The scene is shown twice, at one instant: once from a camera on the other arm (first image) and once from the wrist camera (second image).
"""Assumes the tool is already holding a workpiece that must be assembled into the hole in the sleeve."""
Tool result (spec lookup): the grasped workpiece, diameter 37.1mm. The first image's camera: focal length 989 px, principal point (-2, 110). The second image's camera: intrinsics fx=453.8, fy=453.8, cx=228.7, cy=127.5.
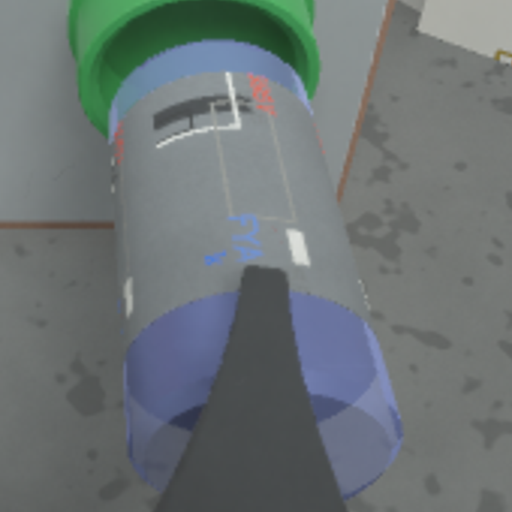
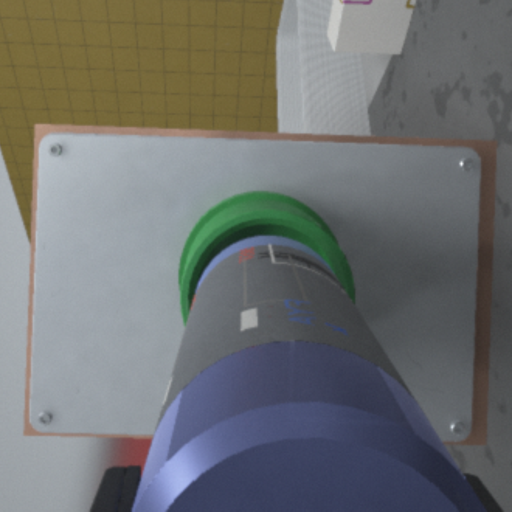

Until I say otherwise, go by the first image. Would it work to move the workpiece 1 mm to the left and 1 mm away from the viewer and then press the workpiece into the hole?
No. Swing the workpiece's rear end 3 deg away from the viewer, pivoting on its leading end. Then make that move, and slide it straight in.
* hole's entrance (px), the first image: (197, 83)
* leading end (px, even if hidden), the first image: (206, 111)
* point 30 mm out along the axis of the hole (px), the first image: (213, 198)
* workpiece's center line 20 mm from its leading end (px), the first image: (218, 186)
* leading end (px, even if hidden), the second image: (268, 308)
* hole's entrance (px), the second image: (268, 298)
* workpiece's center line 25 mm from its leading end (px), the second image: (275, 358)
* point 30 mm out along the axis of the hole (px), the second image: (284, 353)
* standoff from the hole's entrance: 9 mm
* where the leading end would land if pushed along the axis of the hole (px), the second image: (264, 295)
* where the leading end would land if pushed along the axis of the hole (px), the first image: (201, 80)

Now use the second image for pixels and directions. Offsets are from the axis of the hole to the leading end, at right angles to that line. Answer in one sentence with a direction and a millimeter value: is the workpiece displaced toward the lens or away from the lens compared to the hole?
It is displaced 1 mm toward the lens.

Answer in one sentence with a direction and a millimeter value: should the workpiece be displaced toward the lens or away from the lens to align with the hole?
It should be displaced 1 mm away from the lens.
